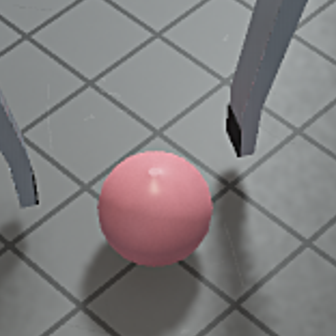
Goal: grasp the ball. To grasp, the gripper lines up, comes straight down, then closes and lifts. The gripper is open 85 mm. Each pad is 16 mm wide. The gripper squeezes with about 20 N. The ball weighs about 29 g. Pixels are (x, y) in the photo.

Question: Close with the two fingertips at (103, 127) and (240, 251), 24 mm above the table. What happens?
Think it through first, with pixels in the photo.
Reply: Way in: clear.
The fingers overlap it by 21 mm from their tips.
Width at the pads: 44 mm
Once gripped, the pads press on it about 15° from head-on.
Weight: about 29 g
Center of mass: (154, 209), 11 mm horizontally from the middle of where it's gripped
The pads can hold that.
Answer: It's held firmly, and lifts cleanly.
